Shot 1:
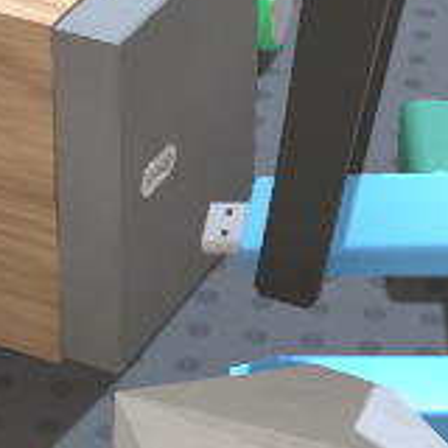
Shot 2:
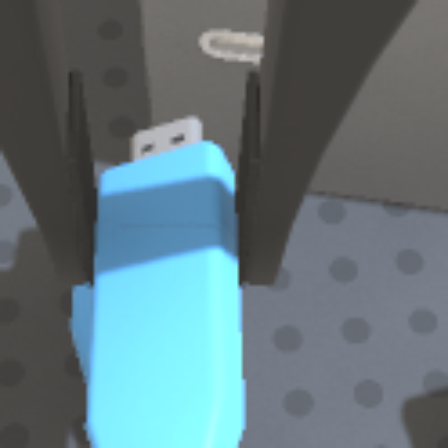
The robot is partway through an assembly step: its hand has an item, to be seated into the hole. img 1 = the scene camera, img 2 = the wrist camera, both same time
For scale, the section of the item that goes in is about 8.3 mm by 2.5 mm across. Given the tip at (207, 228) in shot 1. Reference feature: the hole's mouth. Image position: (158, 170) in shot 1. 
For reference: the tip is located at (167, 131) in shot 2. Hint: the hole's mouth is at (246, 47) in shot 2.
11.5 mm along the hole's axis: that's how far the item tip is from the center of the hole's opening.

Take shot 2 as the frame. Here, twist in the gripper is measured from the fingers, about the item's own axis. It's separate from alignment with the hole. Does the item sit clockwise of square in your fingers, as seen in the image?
No

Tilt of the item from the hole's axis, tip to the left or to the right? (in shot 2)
left

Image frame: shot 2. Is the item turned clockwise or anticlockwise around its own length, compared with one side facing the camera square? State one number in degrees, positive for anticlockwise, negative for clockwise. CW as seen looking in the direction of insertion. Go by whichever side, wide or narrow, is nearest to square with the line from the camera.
23

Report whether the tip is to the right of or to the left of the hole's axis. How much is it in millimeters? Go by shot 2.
6.9 mm left

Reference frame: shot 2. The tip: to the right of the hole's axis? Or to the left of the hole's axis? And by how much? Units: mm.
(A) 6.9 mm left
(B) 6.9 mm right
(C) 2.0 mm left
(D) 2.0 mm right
A

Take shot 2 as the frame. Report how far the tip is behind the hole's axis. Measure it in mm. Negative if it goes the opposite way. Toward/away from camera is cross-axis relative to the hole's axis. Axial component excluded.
3.3

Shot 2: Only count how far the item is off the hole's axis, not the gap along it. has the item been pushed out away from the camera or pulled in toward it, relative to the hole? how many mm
pushed out away from the camera, 3.3 mm

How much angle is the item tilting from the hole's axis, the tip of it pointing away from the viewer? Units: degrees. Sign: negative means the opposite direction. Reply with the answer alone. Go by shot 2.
14

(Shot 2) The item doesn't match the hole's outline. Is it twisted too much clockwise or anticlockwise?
anticlockwise

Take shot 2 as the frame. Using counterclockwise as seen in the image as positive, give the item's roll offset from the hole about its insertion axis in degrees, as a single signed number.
21

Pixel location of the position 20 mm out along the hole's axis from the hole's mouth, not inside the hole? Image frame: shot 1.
(282, 204)

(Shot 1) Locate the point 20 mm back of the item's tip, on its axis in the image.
(341, 225)

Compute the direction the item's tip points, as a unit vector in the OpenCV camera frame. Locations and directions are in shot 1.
[-0.95, 0.03, 0.31]

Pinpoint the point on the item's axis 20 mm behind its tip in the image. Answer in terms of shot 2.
(165, 264)

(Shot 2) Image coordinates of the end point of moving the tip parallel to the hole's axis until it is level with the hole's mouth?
(184, 52)

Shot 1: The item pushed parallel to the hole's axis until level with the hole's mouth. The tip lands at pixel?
(135, 208)

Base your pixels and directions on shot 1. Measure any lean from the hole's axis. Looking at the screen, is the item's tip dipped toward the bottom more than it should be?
Yes

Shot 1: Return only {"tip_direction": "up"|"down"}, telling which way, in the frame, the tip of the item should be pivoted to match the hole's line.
{"tip_direction": "up"}

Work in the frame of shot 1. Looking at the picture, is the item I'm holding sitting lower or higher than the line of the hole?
lower

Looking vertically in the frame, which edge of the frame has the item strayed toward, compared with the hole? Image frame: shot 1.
The bottom edge
